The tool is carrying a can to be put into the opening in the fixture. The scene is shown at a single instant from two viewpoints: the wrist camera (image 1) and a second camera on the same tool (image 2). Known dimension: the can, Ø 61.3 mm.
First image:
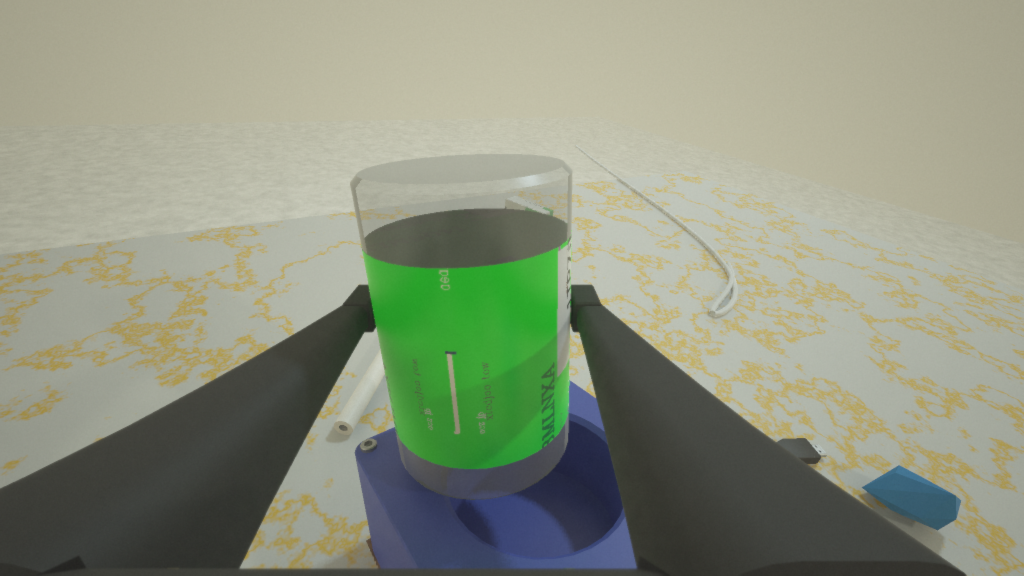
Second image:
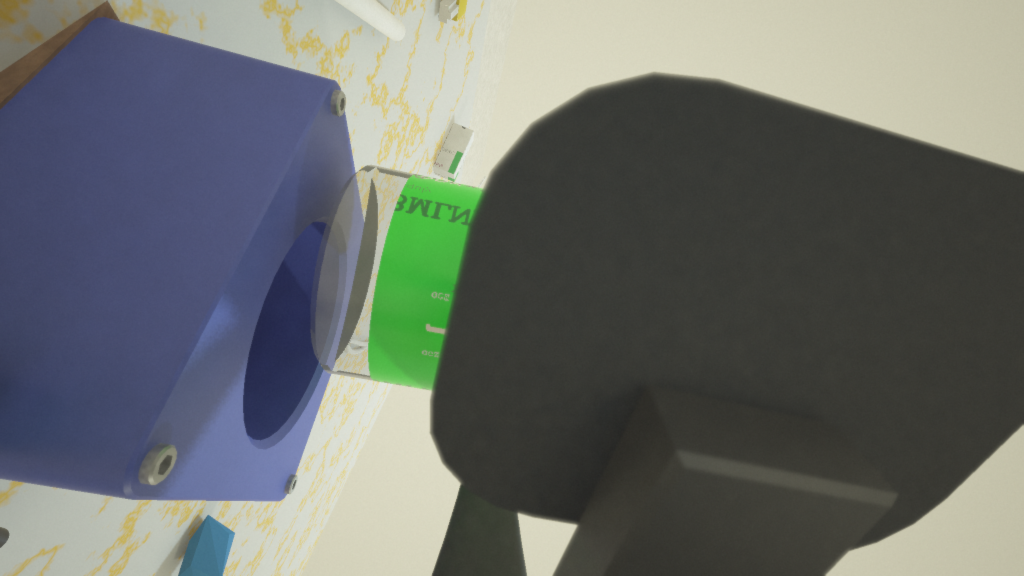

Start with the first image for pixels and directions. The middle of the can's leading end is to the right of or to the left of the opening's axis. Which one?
left

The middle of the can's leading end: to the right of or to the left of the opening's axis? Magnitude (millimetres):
left, 19 mm

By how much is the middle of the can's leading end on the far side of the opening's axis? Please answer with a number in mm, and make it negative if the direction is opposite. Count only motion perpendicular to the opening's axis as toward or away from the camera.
8

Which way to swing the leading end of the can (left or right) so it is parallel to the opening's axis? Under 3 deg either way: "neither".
neither

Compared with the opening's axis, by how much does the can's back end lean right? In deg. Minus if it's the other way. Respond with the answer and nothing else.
-2

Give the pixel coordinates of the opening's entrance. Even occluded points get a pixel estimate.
(535, 467)

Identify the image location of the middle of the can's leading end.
(484, 433)

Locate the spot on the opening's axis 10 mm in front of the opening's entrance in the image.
(536, 446)

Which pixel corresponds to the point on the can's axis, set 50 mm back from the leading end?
(474, 312)

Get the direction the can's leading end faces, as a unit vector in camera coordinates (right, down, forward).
[0.04, 0.92, 0.40]

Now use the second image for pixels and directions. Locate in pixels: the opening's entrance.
(306, 329)

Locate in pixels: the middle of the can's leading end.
(350, 268)

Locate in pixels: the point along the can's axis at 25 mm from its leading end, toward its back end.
(434, 284)

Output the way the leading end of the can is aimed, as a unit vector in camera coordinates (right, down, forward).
[-0.98, -0.19, -0.10]

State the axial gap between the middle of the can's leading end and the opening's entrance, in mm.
8 mm

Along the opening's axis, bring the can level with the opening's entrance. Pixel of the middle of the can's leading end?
(321, 261)

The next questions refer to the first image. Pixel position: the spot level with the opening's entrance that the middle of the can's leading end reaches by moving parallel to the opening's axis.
(485, 451)

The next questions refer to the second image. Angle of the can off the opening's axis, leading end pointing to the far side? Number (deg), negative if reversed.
1

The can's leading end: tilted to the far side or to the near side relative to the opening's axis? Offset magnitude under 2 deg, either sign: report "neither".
neither
